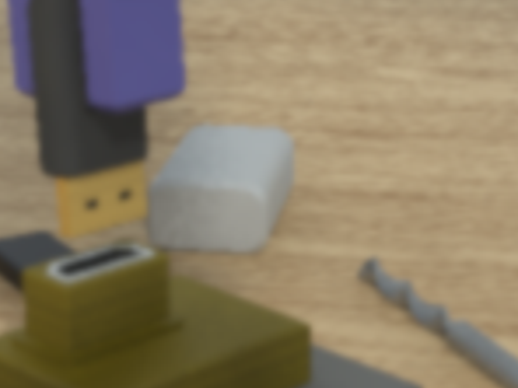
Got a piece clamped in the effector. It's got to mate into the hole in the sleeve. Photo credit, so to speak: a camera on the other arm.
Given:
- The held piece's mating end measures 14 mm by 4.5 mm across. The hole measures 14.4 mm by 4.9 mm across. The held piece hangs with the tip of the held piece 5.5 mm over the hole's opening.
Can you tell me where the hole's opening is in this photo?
(96, 261)
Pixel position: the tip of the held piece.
(100, 226)
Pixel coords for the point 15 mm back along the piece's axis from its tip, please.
(92, 125)
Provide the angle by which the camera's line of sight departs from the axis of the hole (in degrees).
69.8 deg
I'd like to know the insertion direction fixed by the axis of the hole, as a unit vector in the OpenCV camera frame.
[-0.01, 0.97, 0.25]
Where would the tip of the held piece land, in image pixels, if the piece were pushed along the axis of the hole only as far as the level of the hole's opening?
(101, 262)
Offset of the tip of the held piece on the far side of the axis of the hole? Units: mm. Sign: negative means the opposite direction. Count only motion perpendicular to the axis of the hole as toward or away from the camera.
-0.4
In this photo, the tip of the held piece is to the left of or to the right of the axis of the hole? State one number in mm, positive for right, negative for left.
0.6
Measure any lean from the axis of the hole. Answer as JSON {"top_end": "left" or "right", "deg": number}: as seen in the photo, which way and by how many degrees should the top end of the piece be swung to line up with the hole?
{"top_end": "right", "deg": 3.3}
